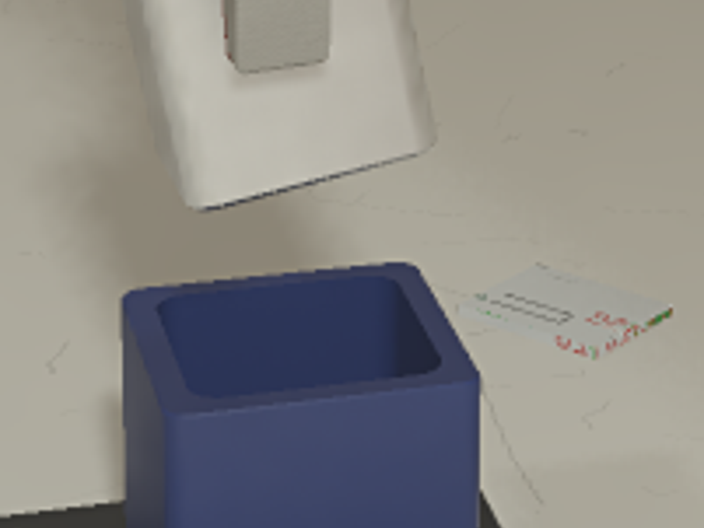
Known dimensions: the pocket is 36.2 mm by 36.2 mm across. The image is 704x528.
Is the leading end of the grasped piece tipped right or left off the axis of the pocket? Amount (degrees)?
11 degrees right

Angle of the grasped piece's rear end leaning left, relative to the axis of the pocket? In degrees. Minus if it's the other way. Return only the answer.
+11

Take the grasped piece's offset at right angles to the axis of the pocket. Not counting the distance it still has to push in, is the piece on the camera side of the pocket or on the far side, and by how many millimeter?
On the camera side, 5.8 mm.

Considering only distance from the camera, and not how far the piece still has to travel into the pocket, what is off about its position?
It is too close to the camera

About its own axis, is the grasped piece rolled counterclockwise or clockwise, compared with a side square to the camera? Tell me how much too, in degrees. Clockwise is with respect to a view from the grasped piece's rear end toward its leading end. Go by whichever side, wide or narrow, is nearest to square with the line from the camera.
7 degrees counterclockwise

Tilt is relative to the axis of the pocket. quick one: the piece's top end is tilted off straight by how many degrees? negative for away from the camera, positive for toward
-3°

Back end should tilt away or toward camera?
toward

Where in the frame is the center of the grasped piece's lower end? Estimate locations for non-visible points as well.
[295, 150]

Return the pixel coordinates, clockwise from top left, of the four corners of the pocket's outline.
[151, 297], [392, 272], [448, 371], [191, 401]

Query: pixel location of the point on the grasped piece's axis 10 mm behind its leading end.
[281, 83]

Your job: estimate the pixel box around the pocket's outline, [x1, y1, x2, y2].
[151, 272, 448, 401]

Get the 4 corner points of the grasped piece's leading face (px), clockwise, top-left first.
[160, 149], [385, 90], [437, 151], [197, 215]

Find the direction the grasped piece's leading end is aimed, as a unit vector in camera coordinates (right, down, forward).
[0.15, 0.96, 0.25]

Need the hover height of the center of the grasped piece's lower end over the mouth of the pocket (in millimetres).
30.9

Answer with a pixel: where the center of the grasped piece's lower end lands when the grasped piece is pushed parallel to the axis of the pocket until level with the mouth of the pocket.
[296, 350]

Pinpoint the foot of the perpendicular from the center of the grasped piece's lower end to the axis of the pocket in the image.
[296, 135]

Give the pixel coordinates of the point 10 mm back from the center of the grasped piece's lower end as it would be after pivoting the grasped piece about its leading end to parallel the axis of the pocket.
[295, 83]
